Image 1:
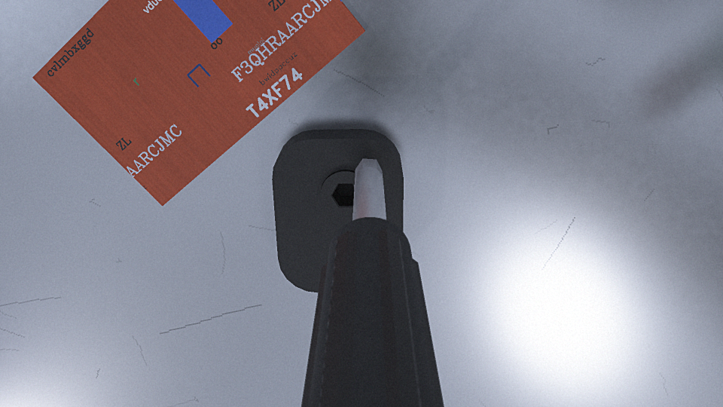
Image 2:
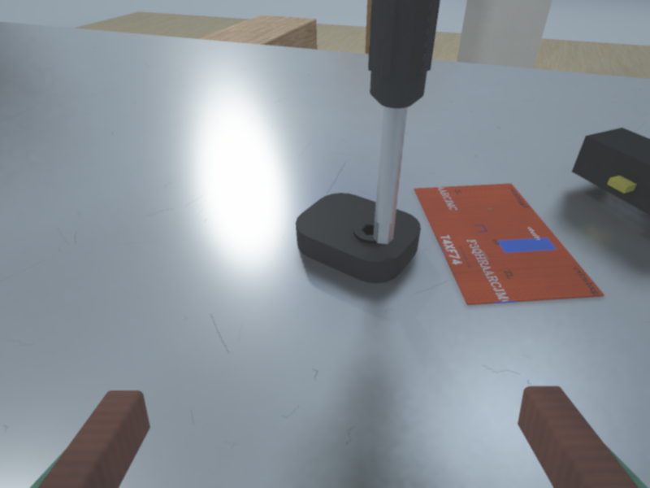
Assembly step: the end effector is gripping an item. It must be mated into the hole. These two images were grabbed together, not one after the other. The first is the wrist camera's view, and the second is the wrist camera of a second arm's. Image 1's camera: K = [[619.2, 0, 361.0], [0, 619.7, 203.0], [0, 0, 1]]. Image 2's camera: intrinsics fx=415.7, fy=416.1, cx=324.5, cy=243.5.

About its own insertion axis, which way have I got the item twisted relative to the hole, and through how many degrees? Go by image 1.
Clockwise, through 5 degrees.

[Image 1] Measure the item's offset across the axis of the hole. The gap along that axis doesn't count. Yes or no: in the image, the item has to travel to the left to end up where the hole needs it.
Yes

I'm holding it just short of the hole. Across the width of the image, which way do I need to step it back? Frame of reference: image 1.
To the left.

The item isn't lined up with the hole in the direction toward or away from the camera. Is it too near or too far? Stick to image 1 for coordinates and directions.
Too near

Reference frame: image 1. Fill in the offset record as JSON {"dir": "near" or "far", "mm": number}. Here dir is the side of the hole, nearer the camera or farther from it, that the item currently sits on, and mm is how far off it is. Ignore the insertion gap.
{"dir": "near", "mm": 9.6}
